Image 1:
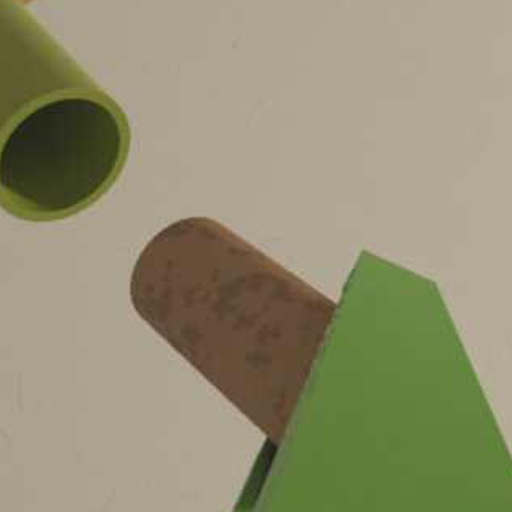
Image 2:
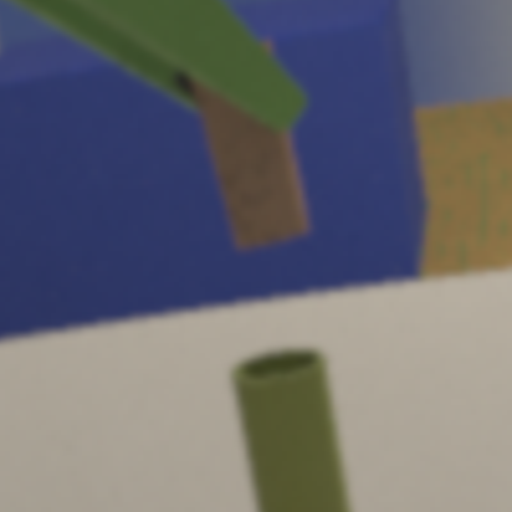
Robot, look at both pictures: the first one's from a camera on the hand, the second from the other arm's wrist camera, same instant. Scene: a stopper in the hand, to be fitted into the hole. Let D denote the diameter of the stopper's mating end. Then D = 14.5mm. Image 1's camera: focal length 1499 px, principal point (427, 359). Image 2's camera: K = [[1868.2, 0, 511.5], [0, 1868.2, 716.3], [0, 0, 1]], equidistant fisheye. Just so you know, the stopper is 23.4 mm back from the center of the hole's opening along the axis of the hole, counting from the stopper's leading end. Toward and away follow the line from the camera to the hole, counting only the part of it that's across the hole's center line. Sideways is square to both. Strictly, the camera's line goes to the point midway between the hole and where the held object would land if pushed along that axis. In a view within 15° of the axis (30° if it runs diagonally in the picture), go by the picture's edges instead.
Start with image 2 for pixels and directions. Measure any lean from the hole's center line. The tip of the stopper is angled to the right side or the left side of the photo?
It is angled to the right side.
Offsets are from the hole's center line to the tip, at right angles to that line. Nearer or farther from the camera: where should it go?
nearer
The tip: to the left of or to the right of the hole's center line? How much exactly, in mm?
2.9 mm right
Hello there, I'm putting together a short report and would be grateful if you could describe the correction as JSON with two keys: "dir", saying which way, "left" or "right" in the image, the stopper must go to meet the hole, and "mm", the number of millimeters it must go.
{"dir": "left", "mm": 2.9}
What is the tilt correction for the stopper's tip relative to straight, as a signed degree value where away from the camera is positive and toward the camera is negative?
+7°
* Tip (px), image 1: (183, 272)
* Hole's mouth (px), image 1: (60, 156)
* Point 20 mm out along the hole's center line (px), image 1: (145, 252)
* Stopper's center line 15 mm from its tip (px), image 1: (263, 337)
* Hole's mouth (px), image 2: (278, 363)
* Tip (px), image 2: (272, 238)
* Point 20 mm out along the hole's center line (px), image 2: (260, 260)
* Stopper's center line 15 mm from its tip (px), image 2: (253, 159)
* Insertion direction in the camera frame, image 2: [0.12, 0.87, 0.48]
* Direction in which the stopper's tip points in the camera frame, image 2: [0.20, 0.90, 0.38]
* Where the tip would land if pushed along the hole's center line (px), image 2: (293, 359)
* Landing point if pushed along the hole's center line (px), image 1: (83, 161)
